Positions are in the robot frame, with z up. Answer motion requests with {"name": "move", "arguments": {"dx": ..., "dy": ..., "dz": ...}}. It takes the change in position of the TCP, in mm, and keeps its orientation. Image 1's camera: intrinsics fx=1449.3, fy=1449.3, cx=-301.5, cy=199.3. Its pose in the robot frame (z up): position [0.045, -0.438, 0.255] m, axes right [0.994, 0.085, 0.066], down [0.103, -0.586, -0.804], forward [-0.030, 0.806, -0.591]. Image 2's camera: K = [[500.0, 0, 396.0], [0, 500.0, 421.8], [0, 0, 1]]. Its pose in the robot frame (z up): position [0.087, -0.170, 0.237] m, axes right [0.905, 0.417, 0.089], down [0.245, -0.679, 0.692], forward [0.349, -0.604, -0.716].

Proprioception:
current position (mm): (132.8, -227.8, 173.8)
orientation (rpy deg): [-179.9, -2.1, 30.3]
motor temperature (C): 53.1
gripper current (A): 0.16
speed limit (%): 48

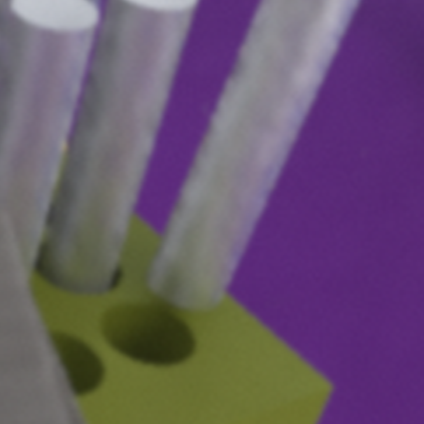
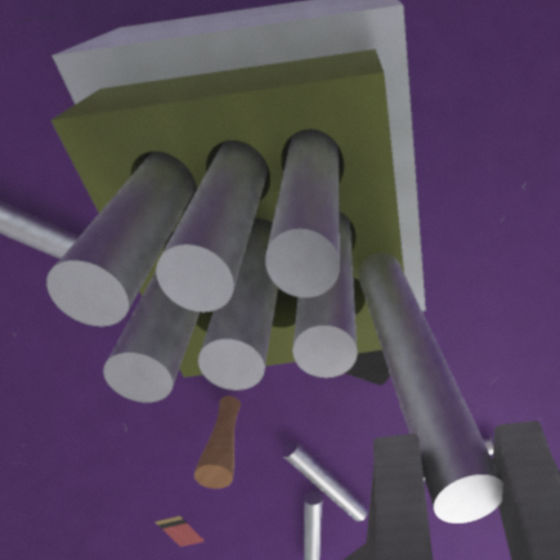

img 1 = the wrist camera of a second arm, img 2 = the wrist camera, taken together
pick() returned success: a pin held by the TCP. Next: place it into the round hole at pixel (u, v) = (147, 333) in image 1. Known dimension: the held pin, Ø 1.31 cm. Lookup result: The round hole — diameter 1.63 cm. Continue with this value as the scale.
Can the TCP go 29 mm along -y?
{"name": "move", "arguments": {"dx": 0.0, "dy": -29.0, "dz": 0.0}}

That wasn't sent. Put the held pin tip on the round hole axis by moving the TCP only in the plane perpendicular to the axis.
{"name": "move", "arguments": {"dx": -8.1, "dy": -12.5, "dz": 0.0}}
